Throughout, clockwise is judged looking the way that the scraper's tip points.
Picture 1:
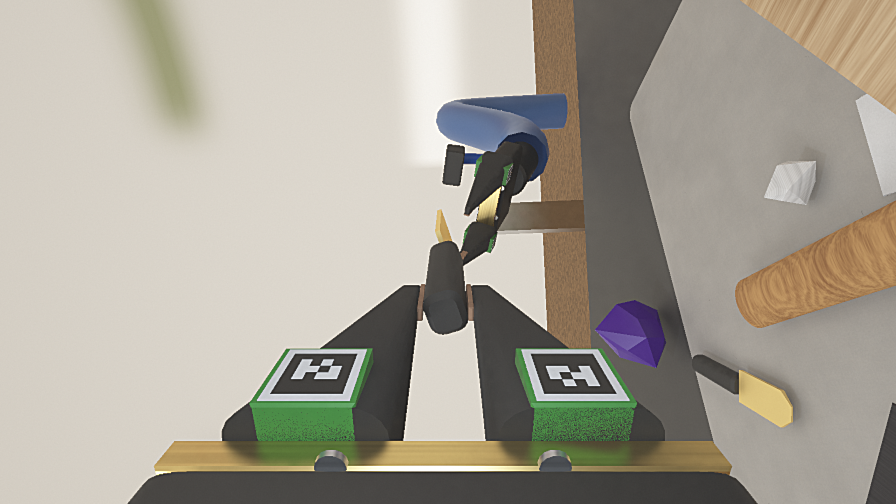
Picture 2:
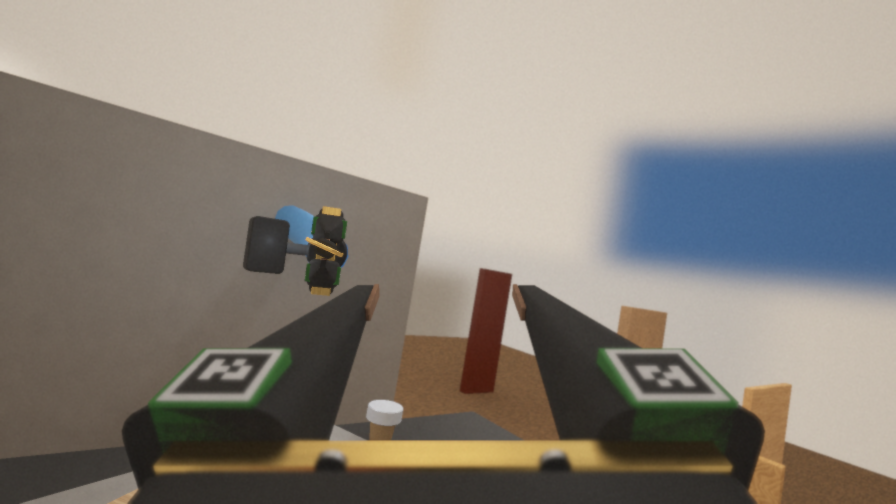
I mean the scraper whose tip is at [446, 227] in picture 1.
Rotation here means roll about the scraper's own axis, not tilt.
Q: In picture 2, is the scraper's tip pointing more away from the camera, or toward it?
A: Toward
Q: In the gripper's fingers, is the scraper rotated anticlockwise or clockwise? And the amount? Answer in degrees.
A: Anticlockwise, 18°
